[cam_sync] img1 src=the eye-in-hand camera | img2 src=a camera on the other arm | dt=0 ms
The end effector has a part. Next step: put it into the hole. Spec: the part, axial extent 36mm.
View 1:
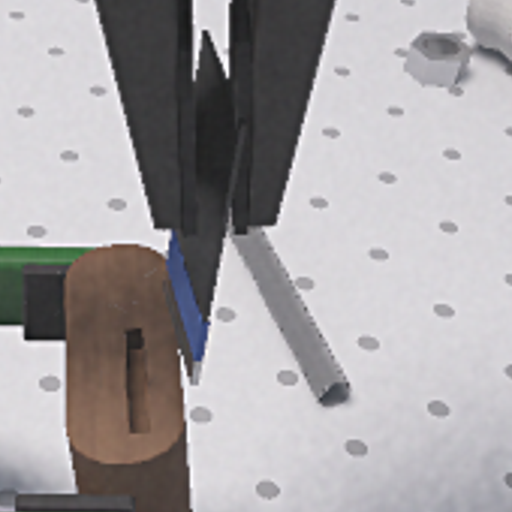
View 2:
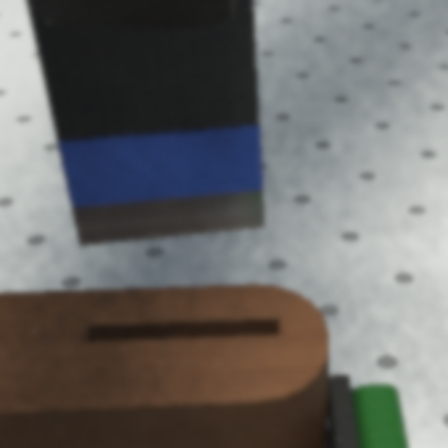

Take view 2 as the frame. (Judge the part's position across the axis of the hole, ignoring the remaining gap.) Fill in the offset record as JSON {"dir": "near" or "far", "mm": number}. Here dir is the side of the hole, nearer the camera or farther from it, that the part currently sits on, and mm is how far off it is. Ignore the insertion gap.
{"dir": "far", "mm": 5.8}
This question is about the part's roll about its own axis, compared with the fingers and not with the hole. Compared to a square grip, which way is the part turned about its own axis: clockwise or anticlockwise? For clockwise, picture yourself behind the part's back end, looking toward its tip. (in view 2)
Anticlockwise
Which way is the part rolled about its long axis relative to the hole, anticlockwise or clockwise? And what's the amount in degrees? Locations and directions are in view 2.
Anticlockwise, 7.9 deg
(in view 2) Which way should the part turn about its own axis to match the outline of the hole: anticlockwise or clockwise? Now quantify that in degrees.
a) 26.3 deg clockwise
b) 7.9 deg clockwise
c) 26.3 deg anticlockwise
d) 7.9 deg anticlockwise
b
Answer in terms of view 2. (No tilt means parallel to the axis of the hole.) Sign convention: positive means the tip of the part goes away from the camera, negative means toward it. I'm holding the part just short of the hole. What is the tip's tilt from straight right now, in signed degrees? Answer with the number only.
-9.7
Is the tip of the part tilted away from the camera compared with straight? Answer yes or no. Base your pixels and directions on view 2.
no
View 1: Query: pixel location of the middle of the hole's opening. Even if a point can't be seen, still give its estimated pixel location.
(136, 377)
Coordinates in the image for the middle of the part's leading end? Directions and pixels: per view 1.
(179, 334)
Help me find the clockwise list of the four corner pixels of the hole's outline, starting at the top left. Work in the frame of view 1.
(125, 328), (141, 326), (148, 431), (130, 432)
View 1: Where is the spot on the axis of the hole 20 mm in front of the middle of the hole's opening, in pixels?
(122, 255)
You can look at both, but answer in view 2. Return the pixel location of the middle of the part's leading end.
(173, 234)
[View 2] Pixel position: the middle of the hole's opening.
(183, 327)
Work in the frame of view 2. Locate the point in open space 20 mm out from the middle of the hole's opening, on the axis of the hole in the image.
(153, 151)
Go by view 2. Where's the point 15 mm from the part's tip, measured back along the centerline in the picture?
(152, 73)
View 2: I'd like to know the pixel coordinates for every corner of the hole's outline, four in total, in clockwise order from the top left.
(86, 322), (278, 316), (279, 332), (84, 340)
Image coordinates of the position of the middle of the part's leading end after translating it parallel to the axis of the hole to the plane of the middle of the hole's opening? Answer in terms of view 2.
(181, 284)
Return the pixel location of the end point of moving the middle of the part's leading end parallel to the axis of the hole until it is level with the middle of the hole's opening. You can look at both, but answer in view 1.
(182, 371)
